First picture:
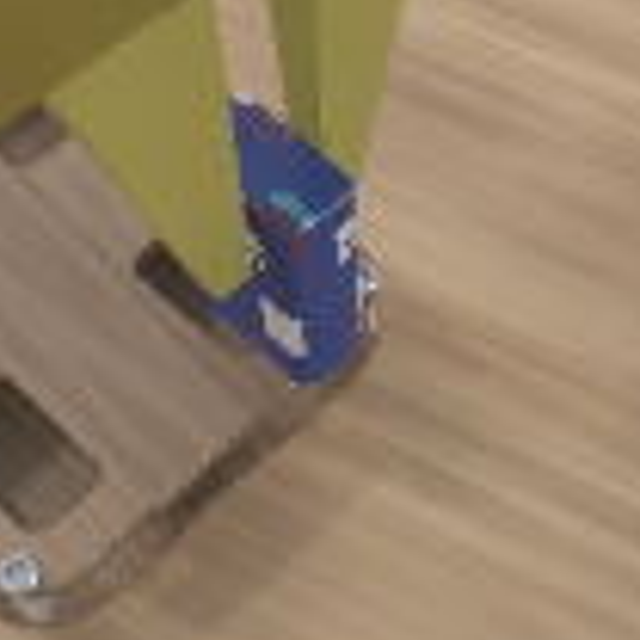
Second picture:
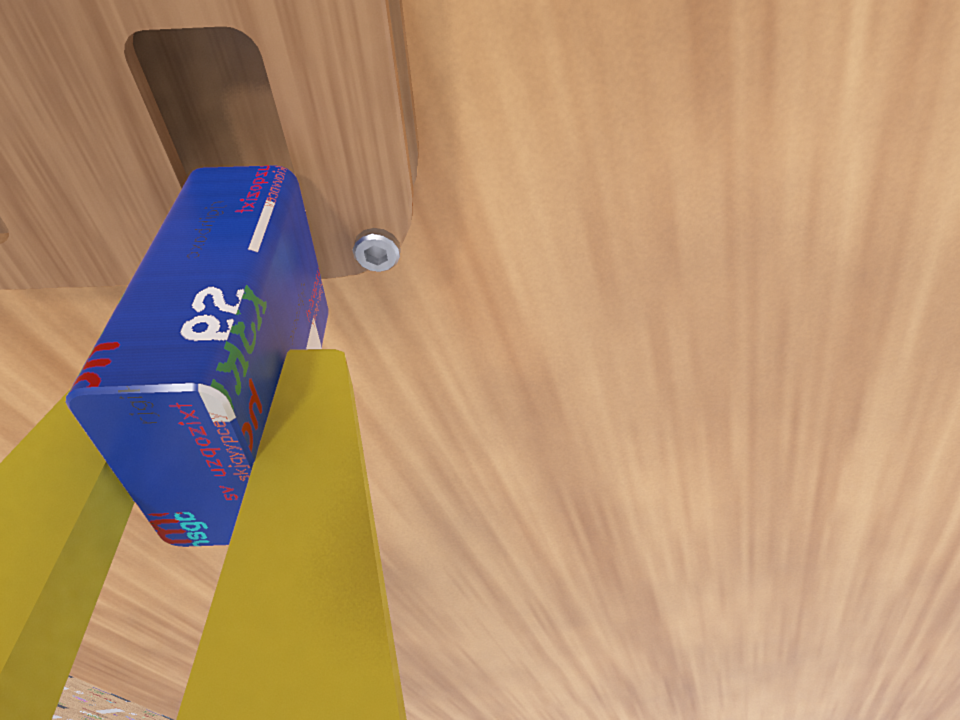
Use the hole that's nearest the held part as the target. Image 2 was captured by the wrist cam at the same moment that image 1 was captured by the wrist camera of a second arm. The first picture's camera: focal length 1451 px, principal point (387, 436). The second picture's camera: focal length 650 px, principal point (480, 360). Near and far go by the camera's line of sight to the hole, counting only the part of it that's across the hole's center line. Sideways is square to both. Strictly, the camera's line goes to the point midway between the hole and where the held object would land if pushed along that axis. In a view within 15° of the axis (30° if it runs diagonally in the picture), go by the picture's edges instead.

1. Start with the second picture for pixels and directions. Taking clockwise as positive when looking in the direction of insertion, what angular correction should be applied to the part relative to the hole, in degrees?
-2°
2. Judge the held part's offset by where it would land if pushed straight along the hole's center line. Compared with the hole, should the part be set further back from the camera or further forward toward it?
Further forward
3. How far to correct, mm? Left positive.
8.9 mm
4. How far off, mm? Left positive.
-8.9 mm
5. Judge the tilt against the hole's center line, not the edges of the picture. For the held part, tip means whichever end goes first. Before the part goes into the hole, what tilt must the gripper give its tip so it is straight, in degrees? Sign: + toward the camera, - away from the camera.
+3°
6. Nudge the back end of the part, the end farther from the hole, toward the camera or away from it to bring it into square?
Away from it
